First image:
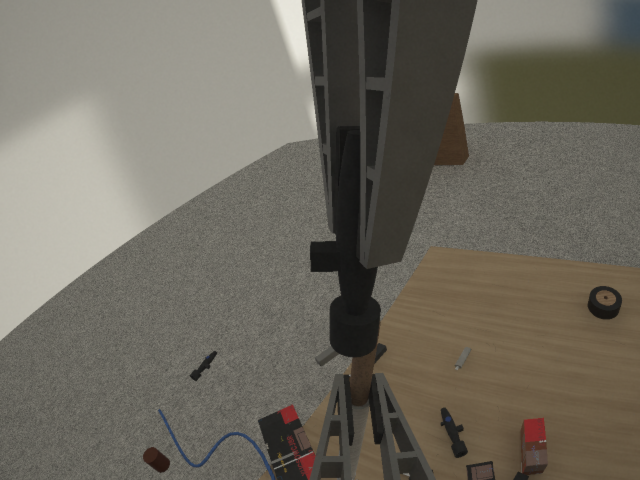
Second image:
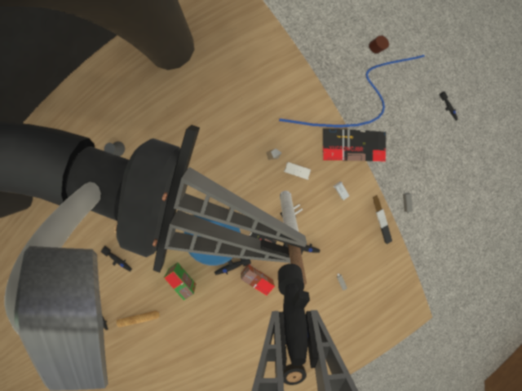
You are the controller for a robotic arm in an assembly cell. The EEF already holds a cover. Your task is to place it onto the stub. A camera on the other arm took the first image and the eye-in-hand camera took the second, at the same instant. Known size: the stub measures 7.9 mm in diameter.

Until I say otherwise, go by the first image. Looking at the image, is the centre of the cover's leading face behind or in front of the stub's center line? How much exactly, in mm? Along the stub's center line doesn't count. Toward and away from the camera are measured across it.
10 mm in front
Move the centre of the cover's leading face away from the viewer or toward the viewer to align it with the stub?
Away
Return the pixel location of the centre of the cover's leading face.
[353, 340]
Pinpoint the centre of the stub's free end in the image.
[368, 321]
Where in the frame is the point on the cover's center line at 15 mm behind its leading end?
[355, 300]
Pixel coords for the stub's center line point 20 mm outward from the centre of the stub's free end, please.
[374, 267]
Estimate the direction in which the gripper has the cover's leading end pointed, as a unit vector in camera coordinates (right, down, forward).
[0.02, 0.87, 0.50]
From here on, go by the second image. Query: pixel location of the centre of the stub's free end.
[300, 282]
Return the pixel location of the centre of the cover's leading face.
[289, 272]
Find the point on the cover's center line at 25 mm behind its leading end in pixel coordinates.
[293, 304]
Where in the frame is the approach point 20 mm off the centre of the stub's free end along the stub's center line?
[304, 308]
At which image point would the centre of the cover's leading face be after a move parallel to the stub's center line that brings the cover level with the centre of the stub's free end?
[289, 272]
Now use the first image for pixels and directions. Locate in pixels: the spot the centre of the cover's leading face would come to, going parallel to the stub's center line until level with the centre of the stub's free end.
[353, 341]
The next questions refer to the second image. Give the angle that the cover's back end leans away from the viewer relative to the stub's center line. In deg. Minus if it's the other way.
-2
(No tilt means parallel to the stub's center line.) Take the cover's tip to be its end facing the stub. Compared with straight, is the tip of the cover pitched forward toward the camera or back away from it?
The tip is pitched back away from the camera.
